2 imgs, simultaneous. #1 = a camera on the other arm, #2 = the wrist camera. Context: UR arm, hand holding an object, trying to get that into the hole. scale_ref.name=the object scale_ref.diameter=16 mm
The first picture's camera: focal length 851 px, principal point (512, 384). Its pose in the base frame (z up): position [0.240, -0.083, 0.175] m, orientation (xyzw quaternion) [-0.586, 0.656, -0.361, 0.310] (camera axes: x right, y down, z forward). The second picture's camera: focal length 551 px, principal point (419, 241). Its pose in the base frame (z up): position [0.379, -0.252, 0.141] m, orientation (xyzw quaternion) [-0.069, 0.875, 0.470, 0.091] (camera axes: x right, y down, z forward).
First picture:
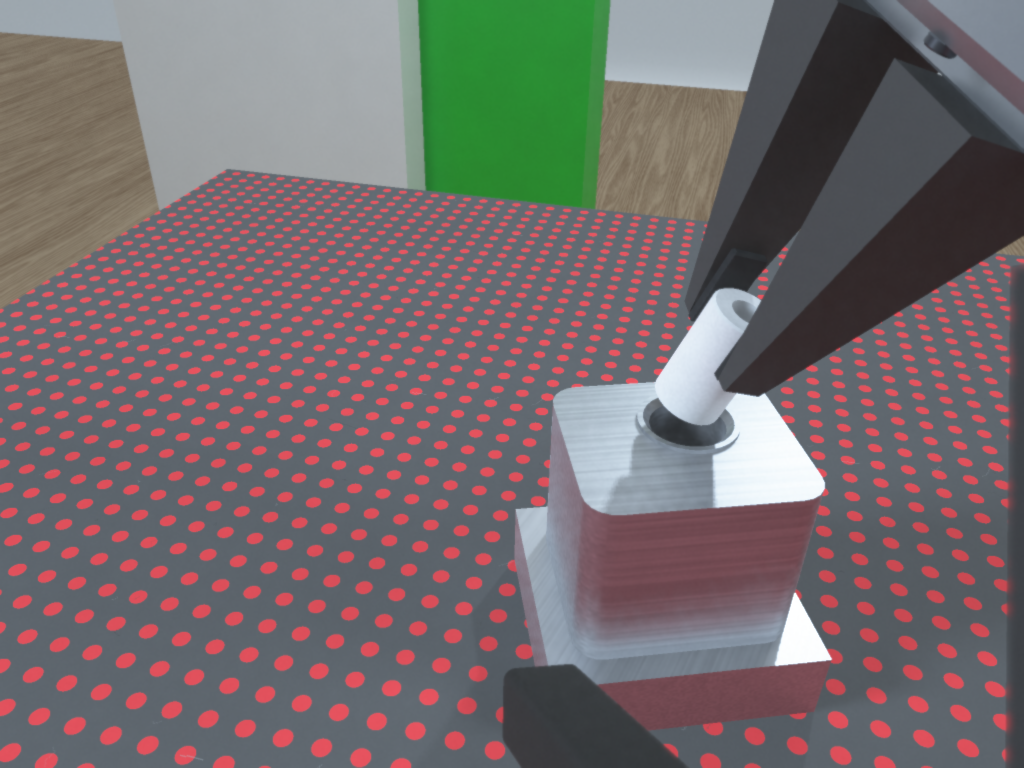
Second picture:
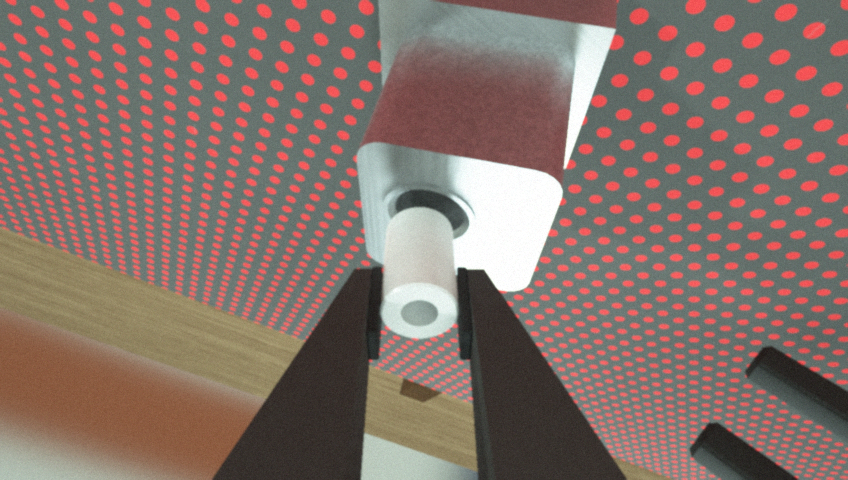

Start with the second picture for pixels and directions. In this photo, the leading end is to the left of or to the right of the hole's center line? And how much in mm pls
1 mm left

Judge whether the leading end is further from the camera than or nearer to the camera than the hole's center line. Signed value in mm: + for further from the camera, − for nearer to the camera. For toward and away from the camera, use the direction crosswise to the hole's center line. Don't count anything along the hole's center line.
1

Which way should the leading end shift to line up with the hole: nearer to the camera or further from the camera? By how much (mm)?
1 mm nearer

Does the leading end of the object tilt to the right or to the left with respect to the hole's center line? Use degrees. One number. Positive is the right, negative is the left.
-10

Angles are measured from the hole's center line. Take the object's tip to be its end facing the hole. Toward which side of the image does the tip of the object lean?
Left

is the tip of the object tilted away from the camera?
yes

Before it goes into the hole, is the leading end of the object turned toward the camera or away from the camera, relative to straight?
away
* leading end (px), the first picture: (687, 398)
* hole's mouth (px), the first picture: (688, 419)
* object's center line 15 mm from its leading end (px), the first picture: (721, 351)
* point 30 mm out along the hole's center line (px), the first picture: (707, 301)
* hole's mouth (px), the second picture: (428, 217)
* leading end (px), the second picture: (419, 234)
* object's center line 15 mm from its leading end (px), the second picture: (419, 276)
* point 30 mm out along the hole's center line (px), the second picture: (398, 327)
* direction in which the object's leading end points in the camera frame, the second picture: [0.00, -0.62, 0.78]
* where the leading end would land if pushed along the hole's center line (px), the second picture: (424, 217)
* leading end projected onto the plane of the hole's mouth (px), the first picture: (684, 416)
